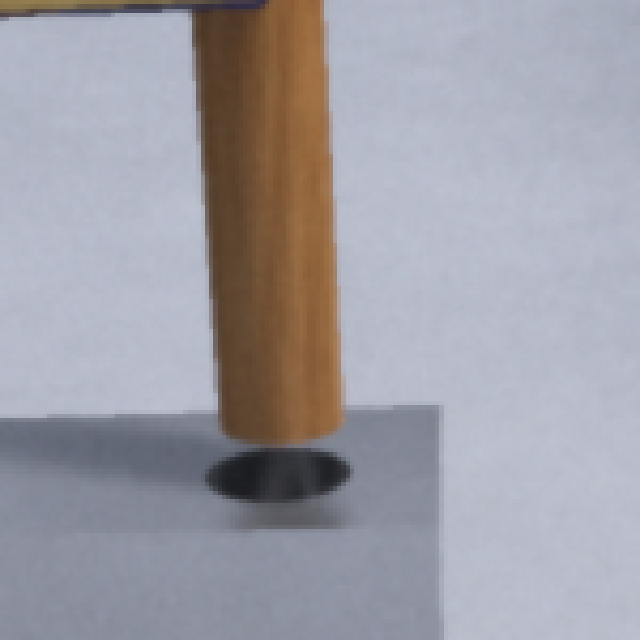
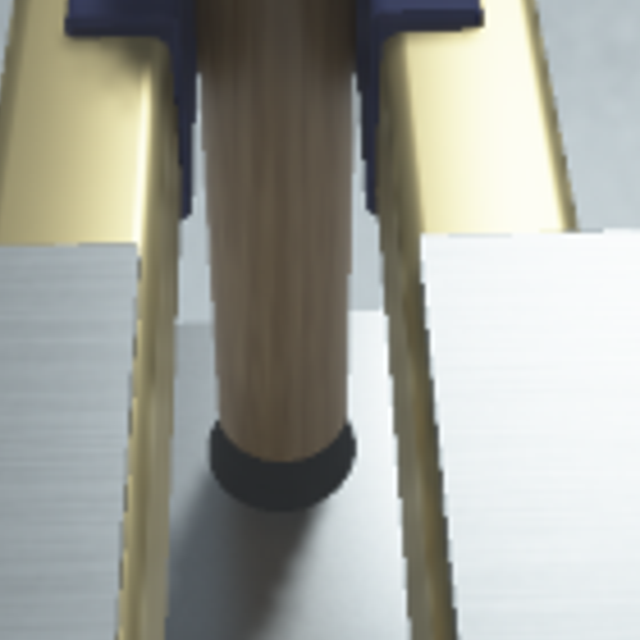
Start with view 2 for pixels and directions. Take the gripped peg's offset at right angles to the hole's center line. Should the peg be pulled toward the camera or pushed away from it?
pulled
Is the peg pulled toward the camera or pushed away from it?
pushed
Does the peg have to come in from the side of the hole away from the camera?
Yes
